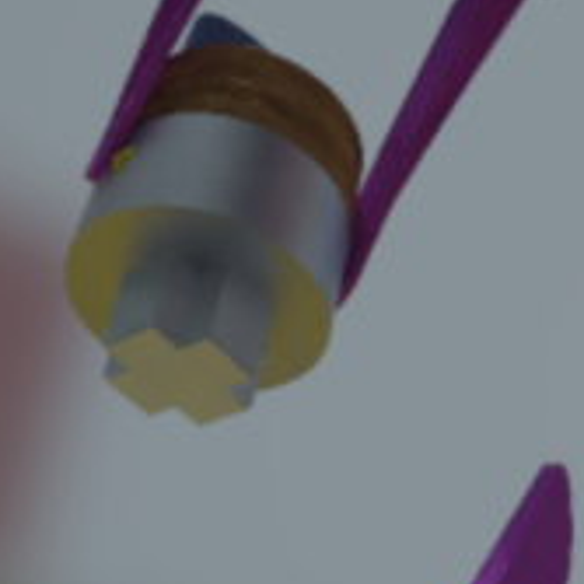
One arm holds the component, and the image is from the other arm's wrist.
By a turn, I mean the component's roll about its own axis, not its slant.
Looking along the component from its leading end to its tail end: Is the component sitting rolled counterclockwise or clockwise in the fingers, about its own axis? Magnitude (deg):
clockwise, 20 degrees
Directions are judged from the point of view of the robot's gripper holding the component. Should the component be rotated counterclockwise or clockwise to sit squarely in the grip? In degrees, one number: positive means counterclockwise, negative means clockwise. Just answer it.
-20
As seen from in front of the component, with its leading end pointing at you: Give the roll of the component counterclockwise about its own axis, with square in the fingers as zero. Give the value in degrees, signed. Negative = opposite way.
-20
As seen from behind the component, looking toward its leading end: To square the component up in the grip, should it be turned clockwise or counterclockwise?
clockwise
